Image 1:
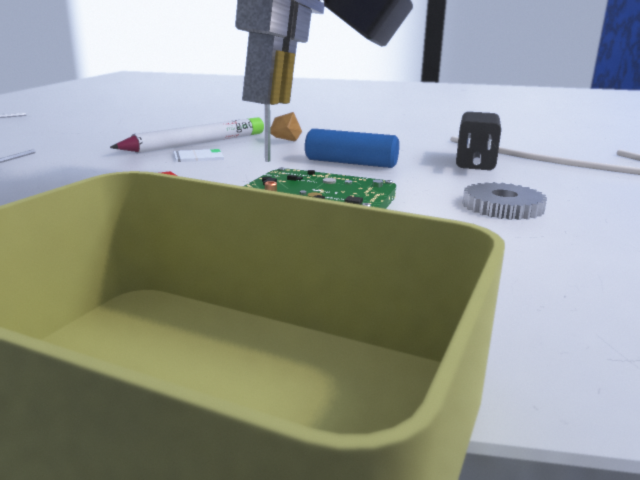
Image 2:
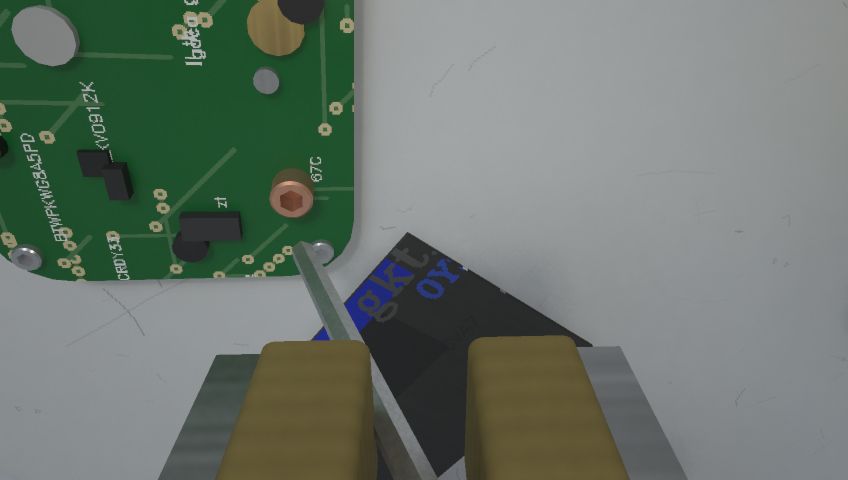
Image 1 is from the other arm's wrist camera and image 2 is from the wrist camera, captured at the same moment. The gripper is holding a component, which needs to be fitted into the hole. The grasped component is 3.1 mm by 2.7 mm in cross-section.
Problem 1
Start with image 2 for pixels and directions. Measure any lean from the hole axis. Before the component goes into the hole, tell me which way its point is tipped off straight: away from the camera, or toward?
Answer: Away
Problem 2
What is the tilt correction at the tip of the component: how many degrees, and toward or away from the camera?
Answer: 10° toward the camera
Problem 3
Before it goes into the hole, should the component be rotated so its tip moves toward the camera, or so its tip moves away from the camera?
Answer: It should be rotated so its tip moves toward the camera.
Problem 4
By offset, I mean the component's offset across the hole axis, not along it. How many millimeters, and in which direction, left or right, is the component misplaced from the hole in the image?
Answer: 2.2 mm, right
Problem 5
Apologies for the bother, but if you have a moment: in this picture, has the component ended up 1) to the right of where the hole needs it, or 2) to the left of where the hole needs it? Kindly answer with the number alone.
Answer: 1
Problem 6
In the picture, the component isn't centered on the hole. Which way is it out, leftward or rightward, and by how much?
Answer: Rightward, 2.2 mm
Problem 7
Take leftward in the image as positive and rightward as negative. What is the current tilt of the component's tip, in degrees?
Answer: 14°
